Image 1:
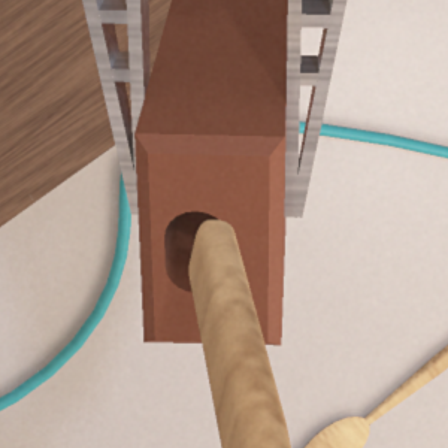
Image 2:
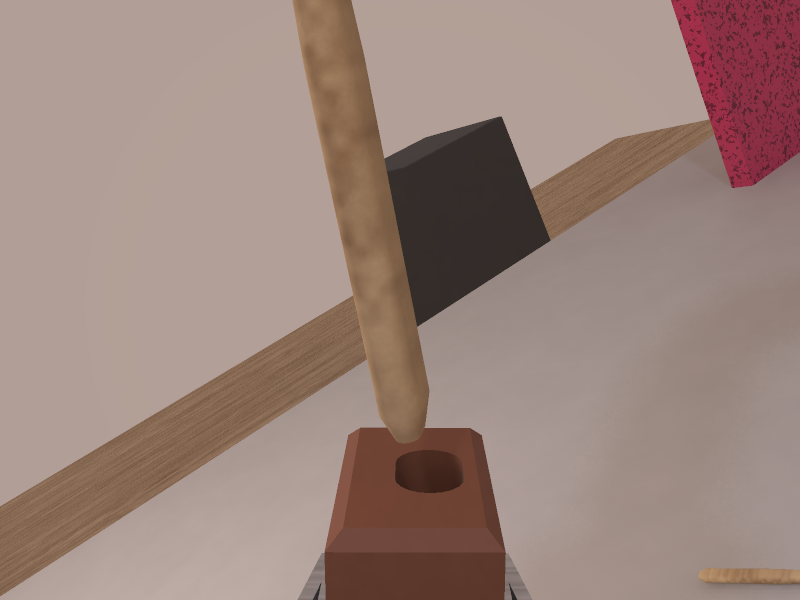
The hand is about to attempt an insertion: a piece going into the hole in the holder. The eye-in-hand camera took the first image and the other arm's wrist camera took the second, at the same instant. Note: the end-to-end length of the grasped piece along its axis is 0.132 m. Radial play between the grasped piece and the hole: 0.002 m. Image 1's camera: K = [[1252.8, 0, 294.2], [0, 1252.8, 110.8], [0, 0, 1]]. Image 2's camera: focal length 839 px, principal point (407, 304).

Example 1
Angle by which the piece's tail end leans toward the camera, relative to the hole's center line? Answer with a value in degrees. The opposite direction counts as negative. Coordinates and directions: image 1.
5

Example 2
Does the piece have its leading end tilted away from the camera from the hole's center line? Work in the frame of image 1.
Yes

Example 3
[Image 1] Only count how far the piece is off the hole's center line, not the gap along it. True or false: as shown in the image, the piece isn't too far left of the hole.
True

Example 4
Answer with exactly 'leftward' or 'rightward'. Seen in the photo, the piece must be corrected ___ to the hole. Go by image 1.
leftward

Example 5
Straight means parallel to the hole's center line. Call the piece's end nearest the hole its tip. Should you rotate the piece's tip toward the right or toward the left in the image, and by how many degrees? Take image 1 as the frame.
Toward the right, 10°

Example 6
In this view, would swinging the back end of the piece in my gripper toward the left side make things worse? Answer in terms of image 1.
No

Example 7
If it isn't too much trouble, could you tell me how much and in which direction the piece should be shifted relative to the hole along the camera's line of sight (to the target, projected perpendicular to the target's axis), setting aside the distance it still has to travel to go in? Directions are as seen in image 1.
8 mm away from the camera

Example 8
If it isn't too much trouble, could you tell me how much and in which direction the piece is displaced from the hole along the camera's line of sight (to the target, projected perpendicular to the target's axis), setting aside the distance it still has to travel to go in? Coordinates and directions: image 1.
8 mm toward the camera

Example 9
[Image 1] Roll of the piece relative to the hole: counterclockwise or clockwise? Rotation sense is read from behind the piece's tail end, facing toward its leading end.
Clockwise

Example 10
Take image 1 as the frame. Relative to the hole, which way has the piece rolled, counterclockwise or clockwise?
Clockwise
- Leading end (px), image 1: (208, 239)
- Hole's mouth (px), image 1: (196, 252)
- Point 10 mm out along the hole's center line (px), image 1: (190, 292)
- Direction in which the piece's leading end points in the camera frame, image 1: [-0.17, -0.38, 0.91]
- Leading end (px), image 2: (410, 431)
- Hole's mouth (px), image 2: (429, 470)
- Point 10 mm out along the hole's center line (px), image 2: (429, 401)
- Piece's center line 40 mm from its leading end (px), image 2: (345, 112)
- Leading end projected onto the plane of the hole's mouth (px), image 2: (410, 495)
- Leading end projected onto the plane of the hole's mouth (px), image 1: (213, 206)
